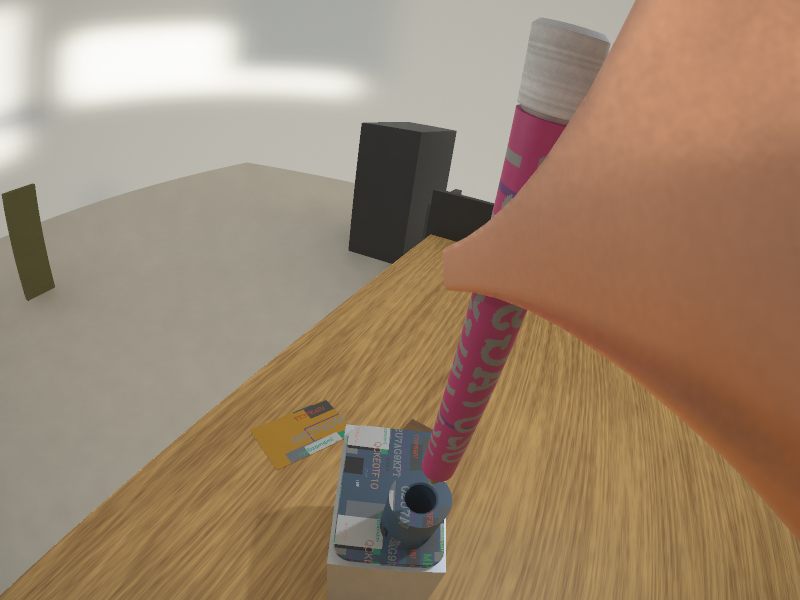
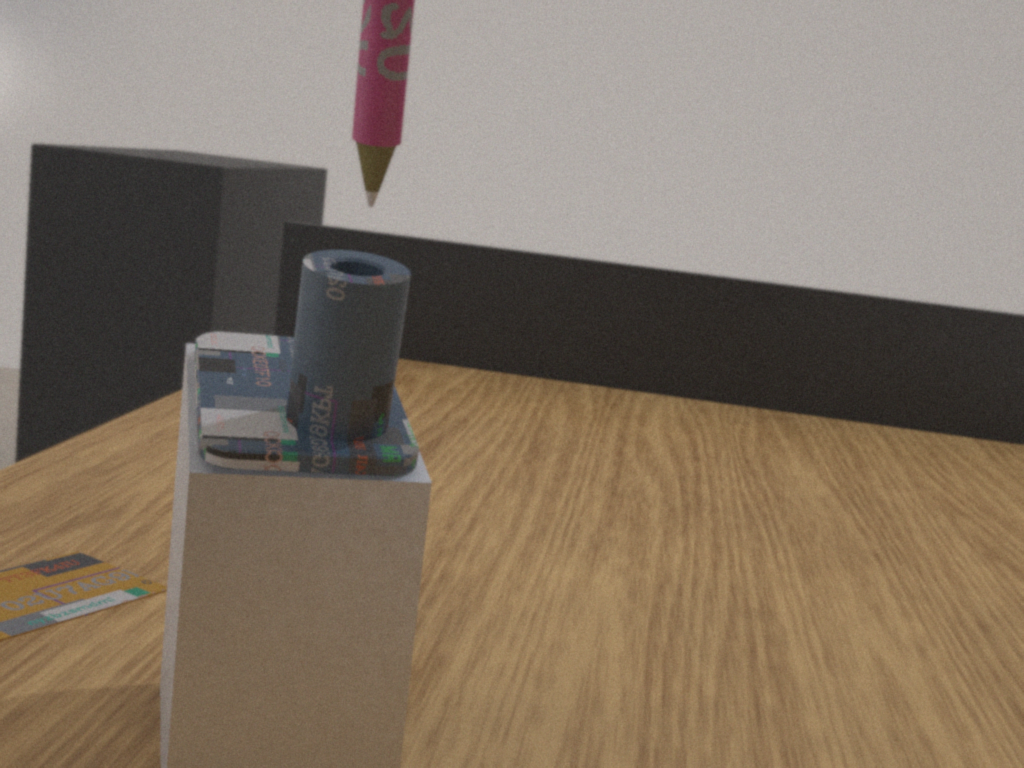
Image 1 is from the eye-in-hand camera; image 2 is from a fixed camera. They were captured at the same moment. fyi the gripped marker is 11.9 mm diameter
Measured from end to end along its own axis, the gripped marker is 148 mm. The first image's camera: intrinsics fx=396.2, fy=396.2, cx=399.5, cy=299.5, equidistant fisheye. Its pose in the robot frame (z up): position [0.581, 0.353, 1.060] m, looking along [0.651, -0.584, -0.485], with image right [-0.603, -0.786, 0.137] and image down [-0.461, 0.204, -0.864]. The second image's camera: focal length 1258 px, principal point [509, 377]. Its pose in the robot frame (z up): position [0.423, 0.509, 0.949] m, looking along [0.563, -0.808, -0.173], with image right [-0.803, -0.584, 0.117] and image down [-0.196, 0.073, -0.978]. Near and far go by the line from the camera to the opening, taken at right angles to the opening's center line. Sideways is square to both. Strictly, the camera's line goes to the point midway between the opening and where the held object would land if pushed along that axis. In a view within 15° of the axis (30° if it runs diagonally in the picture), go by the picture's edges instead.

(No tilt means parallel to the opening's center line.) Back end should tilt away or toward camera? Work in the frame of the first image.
away

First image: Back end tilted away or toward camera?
toward

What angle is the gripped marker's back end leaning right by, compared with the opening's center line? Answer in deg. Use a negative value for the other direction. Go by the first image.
-2

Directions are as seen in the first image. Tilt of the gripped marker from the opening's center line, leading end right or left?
Right

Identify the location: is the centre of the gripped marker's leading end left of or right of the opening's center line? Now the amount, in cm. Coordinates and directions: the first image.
Right, 0.1 cm

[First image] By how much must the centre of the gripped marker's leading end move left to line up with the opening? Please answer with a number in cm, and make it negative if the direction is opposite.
0.1

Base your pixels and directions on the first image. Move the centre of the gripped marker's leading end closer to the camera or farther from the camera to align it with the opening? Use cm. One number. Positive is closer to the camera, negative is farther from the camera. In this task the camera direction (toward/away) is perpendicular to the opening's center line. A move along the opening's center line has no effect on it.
0.1
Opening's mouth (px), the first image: [420, 498]
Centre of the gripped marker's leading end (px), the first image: [431, 483]
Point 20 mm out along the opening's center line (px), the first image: [430, 480]
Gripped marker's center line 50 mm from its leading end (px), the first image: [458, 418]
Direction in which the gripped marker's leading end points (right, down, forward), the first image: [-0.09, 0.75, 0.66]
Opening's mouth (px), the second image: [357, 266]
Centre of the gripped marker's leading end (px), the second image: [370, 206]
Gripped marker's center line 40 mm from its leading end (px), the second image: [385, 41]
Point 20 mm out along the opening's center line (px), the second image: [367, 188]
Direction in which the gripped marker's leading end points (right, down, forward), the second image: [-0.13, 0.92, 0.38]
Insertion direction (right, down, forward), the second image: [-0.17, 0.92, 0.36]
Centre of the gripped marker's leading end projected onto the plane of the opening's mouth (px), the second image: [362, 266]
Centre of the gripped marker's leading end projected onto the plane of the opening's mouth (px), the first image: [424, 497]

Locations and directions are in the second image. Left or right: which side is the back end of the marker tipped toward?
Left

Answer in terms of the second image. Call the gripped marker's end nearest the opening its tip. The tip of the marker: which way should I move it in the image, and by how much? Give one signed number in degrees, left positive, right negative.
2°
